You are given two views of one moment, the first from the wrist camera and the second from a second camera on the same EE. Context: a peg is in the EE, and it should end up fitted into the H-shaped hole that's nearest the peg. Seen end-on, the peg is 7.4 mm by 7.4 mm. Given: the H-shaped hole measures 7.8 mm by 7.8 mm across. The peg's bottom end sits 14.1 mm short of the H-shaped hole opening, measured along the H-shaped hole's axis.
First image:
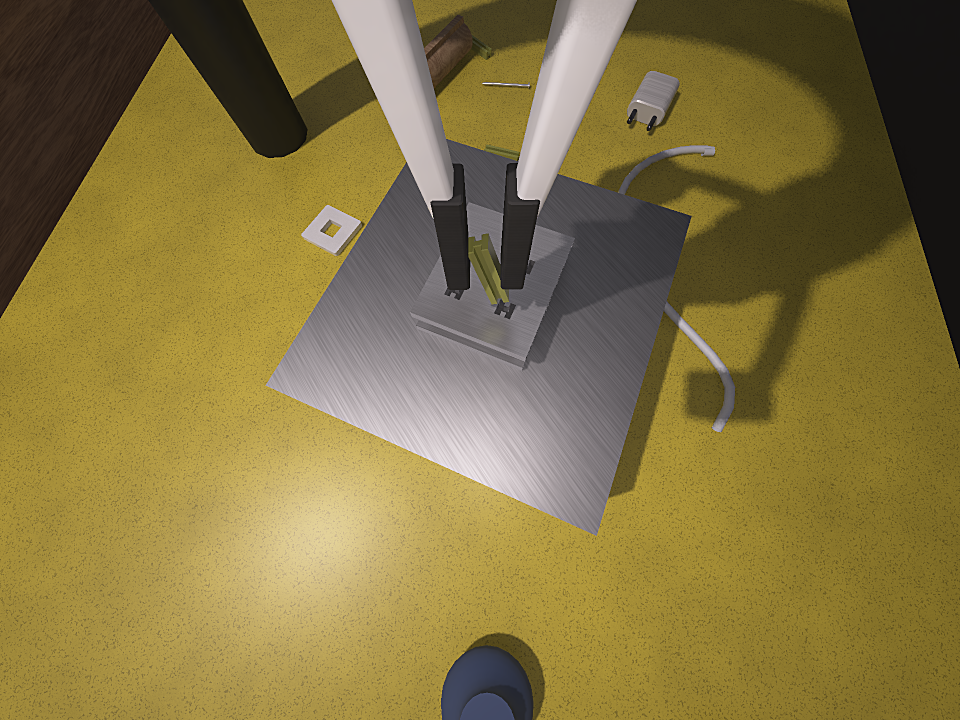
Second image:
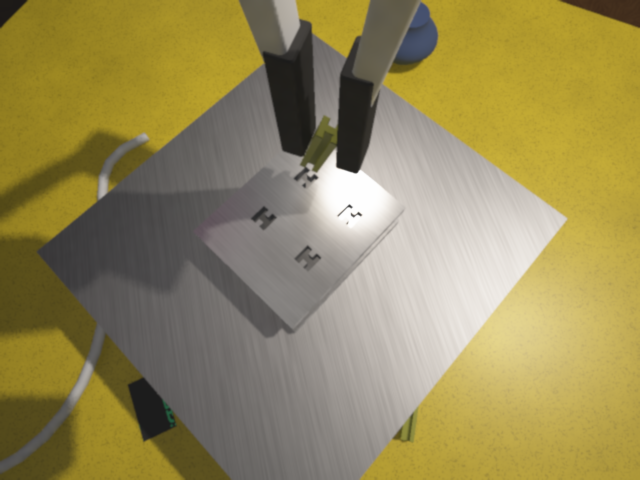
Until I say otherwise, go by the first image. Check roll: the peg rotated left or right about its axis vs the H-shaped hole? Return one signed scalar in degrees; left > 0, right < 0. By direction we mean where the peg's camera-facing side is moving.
-23
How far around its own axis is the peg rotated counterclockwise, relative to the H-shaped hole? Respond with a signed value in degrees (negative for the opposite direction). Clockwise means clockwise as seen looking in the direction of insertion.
23
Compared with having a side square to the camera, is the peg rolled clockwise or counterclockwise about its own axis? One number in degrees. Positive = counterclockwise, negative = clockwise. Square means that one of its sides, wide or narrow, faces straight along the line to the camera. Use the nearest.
-19
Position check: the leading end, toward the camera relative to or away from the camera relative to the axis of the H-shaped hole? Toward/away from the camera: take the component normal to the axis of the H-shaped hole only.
toward
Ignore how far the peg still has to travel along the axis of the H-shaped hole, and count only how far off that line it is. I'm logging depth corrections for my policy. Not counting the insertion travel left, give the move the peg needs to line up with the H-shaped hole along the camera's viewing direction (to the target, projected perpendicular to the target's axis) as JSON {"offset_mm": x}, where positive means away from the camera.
{"offset_mm": 1}
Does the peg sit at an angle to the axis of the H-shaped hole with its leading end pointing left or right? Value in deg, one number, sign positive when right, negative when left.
17
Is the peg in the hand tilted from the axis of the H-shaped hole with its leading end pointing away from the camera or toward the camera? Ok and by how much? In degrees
toward, 5 degrees
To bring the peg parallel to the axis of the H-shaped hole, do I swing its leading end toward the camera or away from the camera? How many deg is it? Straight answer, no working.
away, 5 degrees
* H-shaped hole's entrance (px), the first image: (505, 309)
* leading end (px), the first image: (500, 296)
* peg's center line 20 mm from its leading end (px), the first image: (487, 265)
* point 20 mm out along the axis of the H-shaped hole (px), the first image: (507, 286)
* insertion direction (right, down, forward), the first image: [0.02, 0.31, 0.95]
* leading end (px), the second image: (311, 161)
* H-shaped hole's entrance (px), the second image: (306, 177)
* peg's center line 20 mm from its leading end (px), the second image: (322, 143)
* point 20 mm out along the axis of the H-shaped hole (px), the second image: (303, 153)
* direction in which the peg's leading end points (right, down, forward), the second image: [-0.21, 0.10, 0.97]
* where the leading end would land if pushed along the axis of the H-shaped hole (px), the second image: (312, 177)
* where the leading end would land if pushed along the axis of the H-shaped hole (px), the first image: (499, 311)
